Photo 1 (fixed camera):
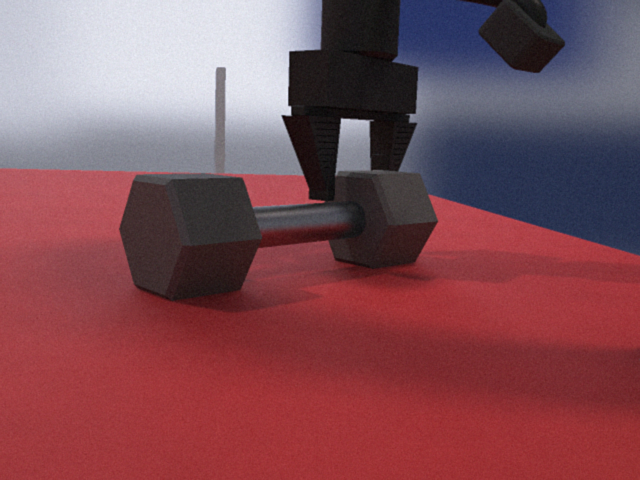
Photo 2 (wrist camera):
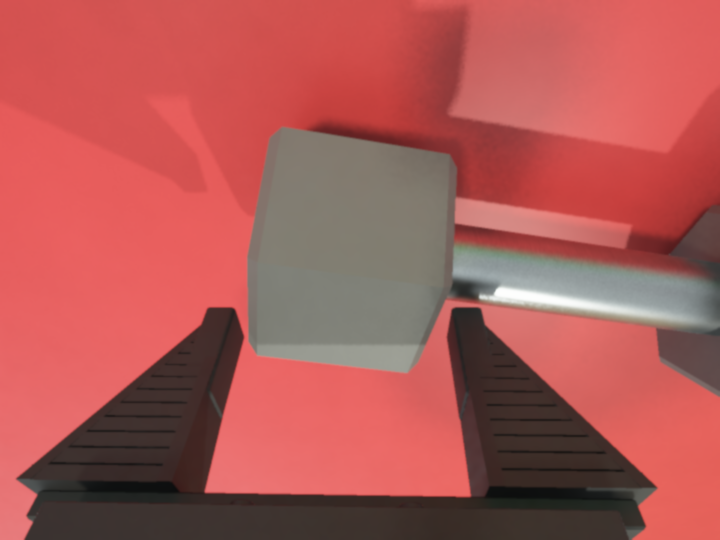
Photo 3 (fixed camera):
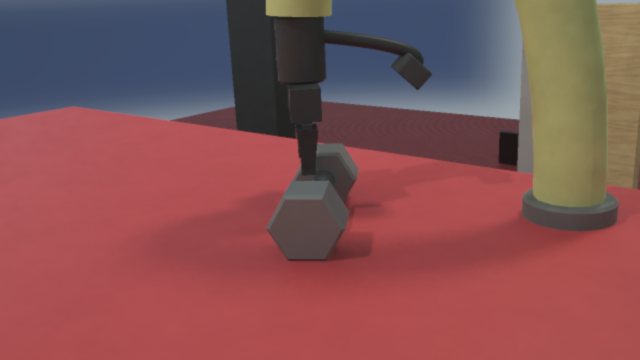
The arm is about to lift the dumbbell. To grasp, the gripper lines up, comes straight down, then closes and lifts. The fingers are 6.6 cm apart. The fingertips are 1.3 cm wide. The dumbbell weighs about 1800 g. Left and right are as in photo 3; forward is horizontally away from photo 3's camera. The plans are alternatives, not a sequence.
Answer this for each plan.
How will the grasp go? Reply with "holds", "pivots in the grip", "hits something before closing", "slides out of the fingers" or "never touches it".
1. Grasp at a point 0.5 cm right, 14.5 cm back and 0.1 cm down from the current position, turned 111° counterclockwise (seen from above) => hits something before closing
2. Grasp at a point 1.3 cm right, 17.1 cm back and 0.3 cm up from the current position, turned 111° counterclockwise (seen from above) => slides out of the fingers
